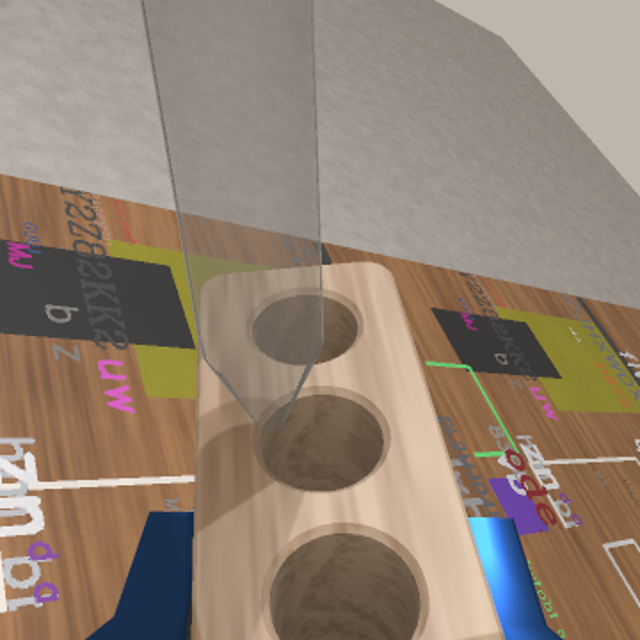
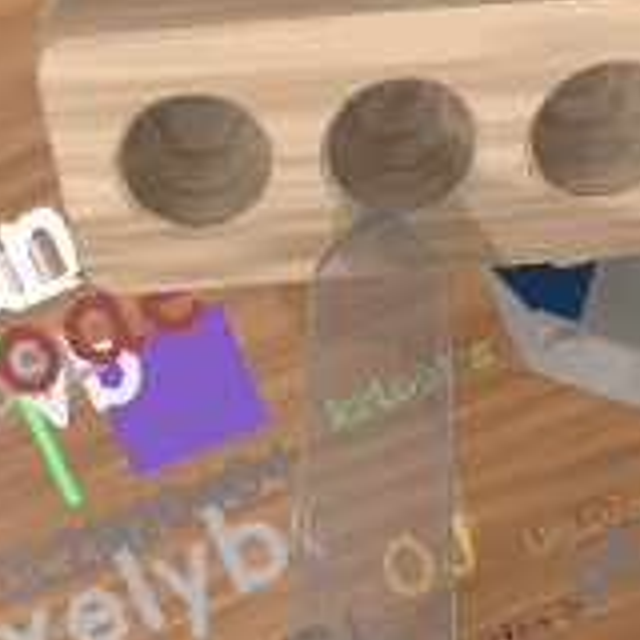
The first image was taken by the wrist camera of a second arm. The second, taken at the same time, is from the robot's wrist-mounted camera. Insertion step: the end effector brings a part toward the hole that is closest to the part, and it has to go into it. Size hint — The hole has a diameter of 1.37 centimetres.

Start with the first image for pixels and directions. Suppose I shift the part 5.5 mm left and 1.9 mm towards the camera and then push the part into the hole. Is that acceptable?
No. That move goes the wrong way. Tilt the part's tail end 6 deg towards the camera, pivoting on its tip. Move the part 5.5 mm right and 1.9 mm towards the camera. Then push it straight in.
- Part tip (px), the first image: (270, 420)
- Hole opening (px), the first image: (321, 435)
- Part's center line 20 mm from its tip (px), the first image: (254, 263)
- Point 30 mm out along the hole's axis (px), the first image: (311, 194)
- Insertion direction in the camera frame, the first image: [0.03, 0.72, 0.70]
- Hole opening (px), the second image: (402, 153)
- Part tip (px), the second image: (381, 211)
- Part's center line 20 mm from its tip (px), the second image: (378, 359)
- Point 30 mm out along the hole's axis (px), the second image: (437, 384)
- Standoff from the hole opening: 0.9 mm
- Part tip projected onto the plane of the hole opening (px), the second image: (380, 205)
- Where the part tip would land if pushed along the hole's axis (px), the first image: (270, 426)
